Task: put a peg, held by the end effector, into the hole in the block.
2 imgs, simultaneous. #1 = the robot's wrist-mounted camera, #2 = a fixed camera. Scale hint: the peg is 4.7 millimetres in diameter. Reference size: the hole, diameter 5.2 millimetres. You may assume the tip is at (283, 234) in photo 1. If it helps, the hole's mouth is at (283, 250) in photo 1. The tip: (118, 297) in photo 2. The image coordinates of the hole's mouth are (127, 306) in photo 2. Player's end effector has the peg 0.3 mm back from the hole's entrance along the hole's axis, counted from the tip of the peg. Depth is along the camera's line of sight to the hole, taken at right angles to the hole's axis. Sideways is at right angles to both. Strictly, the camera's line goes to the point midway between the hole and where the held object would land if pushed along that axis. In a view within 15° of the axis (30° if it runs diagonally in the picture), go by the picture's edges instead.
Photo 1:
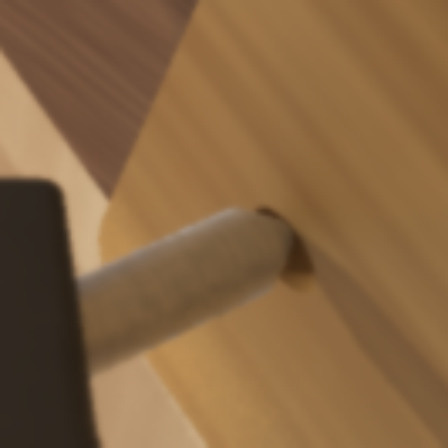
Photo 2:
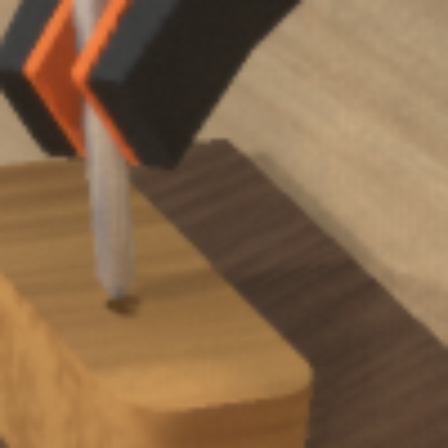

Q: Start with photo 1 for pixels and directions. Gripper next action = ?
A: Swing the peg's back end 6° down in the image and 12° farther from the camera, pivoting on its tip. Move the peg 0.07 cm down in the image and 0.18 cm farther from the camera. Then push it straight in.
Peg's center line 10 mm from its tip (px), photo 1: (149, 296)
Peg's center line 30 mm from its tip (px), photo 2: (97, 62)
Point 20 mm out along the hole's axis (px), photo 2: (140, 160)
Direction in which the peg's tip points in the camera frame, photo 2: [0.13, 0.97, 0.22]
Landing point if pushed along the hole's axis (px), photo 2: (118, 299)
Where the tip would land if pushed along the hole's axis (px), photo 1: (288, 231)
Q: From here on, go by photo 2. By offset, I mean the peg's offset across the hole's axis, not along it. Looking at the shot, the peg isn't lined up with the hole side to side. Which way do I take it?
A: Right
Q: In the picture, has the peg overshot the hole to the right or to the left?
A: It has overshot to the left.
